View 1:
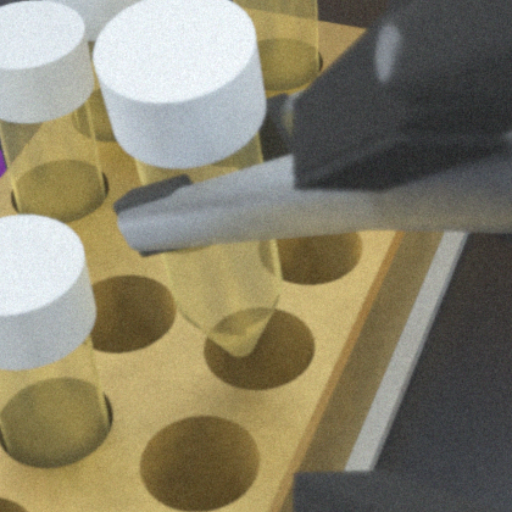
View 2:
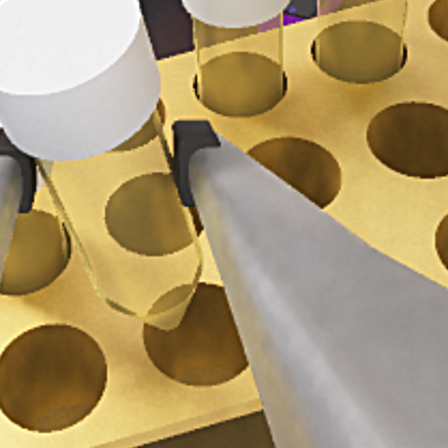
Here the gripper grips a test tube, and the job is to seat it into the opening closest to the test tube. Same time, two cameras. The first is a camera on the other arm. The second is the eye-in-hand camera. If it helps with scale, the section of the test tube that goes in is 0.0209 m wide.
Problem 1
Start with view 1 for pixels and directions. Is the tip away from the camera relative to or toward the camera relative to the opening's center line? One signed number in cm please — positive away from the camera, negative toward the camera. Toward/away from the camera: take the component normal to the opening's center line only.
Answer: -0.5
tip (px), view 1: (240, 346)
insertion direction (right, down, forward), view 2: [0.16, 0.72, 0.68]
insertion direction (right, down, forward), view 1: [0.05, 0.68, 0.73]
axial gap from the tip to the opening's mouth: 0.6 cm
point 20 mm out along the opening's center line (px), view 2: (194, 275)
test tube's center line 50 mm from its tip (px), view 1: (203, 175)
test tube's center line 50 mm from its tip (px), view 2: (104, 158)
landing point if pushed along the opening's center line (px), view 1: (242, 366)

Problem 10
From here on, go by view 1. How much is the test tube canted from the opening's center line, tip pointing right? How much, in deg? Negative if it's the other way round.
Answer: 4.2

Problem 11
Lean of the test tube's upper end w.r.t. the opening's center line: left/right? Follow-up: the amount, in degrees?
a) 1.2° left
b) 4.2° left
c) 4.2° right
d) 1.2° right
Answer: b
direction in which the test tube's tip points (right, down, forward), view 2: [0.28, 0.69, 0.66]
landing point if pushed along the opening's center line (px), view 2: (170, 334)
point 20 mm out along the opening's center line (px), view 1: (253, 279)
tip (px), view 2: (168, 318)

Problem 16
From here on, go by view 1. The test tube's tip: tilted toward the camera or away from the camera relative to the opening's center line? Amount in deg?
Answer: away, 6.0°
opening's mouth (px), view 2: (200, 332)
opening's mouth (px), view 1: (259, 347)

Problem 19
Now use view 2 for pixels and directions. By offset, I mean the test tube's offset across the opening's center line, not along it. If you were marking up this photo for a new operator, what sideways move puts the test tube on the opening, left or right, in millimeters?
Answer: Right, 6 mm
